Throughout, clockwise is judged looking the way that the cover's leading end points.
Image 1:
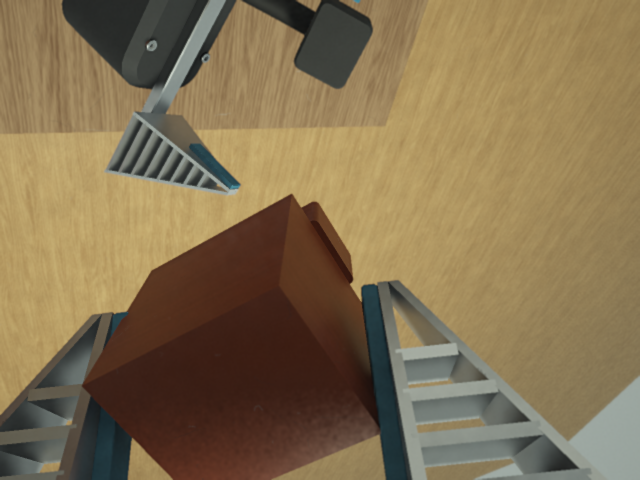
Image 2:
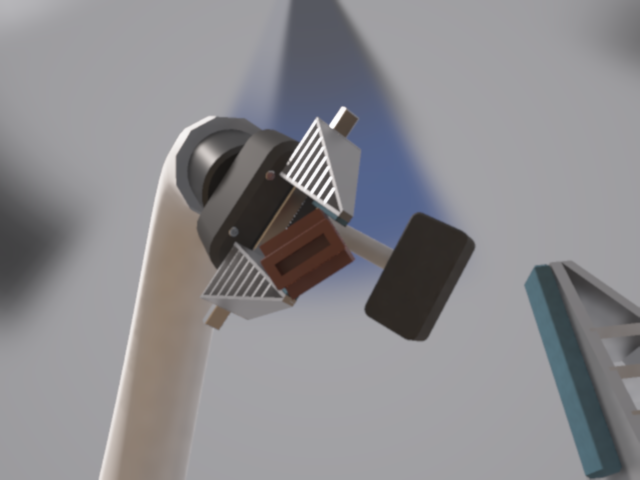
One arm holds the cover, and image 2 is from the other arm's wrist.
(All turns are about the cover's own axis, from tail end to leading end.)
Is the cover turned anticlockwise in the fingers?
yes
